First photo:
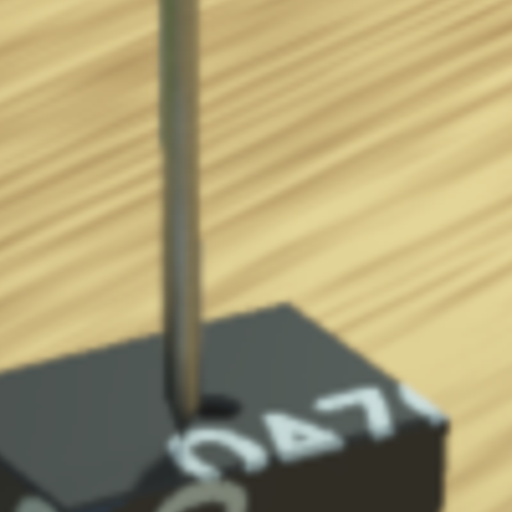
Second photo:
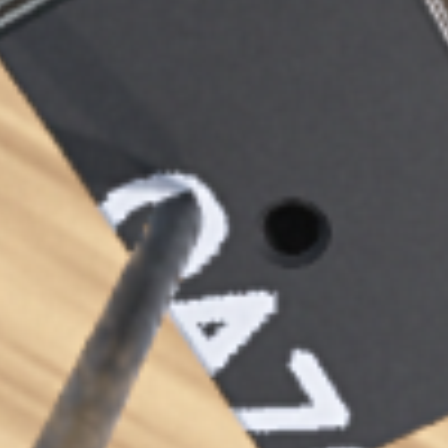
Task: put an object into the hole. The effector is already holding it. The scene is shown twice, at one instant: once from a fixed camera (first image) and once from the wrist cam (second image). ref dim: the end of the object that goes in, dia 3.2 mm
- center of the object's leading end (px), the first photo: (183, 439)
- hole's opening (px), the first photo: (213, 407)
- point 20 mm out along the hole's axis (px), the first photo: (224, 188)
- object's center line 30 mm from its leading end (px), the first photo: (179, 127)
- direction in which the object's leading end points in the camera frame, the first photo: [0.06, 0.82, 0.57]
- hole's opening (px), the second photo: (291, 233)
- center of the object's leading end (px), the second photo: (191, 192)
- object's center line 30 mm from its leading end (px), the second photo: (91, 403)
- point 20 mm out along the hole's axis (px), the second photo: (293, 387)
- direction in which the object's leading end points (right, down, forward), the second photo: [0.23, -0.53, 0.82]
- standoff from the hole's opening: 0.2 mm
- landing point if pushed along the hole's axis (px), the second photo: (191, 191)
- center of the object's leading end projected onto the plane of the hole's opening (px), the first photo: (183, 441)
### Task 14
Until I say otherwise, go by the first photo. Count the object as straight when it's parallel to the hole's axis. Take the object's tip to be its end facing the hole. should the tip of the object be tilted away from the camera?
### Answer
no
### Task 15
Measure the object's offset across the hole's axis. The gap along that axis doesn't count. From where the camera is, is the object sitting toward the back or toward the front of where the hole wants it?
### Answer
front
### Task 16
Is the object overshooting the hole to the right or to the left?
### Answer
left
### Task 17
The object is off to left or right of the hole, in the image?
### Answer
Left
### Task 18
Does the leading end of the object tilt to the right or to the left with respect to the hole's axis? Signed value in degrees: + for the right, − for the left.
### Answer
2.8
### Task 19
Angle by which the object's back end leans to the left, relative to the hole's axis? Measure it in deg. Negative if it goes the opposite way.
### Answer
2.8
